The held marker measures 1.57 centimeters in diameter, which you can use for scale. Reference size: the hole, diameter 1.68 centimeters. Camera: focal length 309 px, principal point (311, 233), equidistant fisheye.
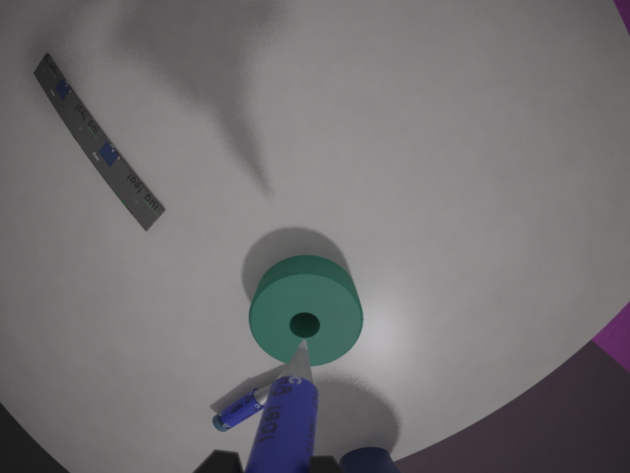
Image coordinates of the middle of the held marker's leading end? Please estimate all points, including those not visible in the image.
(304, 341)

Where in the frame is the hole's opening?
(304, 325)

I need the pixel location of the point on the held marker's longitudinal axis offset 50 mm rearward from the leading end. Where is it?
(286, 433)

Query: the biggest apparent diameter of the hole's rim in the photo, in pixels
31 px

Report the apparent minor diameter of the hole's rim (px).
25 px

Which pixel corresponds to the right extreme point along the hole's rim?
(320, 325)

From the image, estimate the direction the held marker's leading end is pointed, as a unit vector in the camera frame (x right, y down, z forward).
[0.08, -0.22, 0.97]

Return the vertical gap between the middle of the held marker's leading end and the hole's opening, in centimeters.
3.99 cm

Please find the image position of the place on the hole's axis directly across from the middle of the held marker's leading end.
(303, 373)

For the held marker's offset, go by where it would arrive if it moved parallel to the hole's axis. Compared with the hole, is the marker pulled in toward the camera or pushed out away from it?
Pulled in

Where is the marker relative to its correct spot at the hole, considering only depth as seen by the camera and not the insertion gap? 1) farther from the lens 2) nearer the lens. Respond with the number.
2

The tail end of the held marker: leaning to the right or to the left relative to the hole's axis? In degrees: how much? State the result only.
left, 5 degrees

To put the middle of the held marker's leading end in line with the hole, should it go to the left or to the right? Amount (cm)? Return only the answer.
left, 0.01 cm

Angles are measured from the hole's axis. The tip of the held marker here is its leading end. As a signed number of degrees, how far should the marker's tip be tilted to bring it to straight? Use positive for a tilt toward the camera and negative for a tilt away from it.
+3°

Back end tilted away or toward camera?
toward
